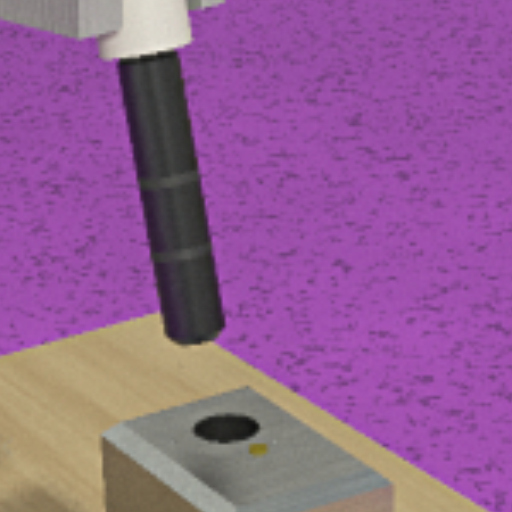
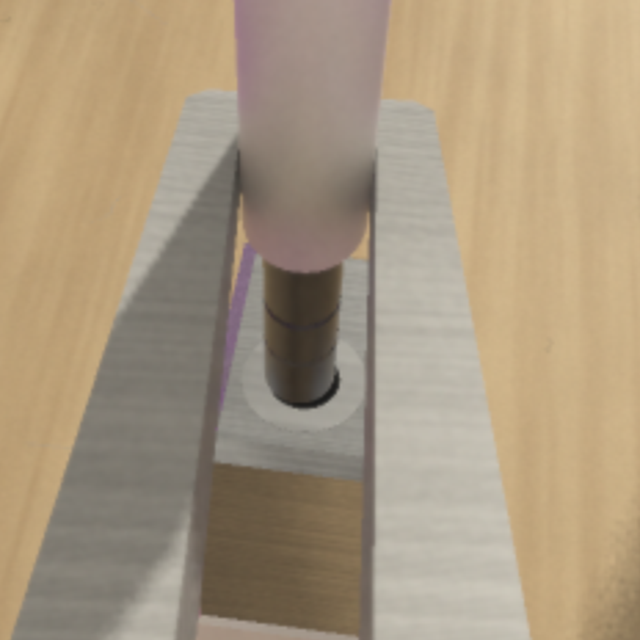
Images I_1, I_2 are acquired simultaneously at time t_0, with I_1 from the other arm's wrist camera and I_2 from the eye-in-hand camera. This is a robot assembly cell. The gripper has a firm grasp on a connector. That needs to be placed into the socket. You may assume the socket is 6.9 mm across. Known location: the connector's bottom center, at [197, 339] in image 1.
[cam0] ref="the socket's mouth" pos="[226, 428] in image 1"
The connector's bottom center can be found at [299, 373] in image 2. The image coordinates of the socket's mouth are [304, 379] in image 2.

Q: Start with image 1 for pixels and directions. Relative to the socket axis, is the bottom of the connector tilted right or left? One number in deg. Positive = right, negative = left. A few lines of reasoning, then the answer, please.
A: Bottom at [197, 339]
30 mm back along its center line: [146, 49]
If it were straight, that would be at [184, 56]
The difference has a component of 39.1 px left
At about 10.2 px/mm, that's 39.1 / 10.2 = 3.8 mm
Its tail end leans asin(3.8 / 30) = 7° that way, so its bottom points right
Final answer: 7
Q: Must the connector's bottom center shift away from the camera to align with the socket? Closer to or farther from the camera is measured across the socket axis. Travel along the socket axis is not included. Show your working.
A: Image 1: bottom at [197, 339], socket at [226, 428]
Image 2: bottom at [299, 373], socket at [304, 379]
Let g be the gap along the axis, d the offset away from image 1's camera, and s the offset to the right in image 1
s ≈ -2.6 mm
In image 1 it looks 9.2 mm out along the axis: 0.9 g + 0.43 d = 9.2
In image 2 it looks 0.5 mm out along the axis: 0.58 g - 0.67 d + 0.47 s = 0.5
Solving: g = 8.1 mm, d = 4.4 mm
Final answer: no
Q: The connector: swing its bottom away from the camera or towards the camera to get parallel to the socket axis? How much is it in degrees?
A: 11° away
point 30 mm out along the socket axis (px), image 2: [315, 164]
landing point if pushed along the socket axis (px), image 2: [296, 425]
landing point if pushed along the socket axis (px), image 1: [200, 410]
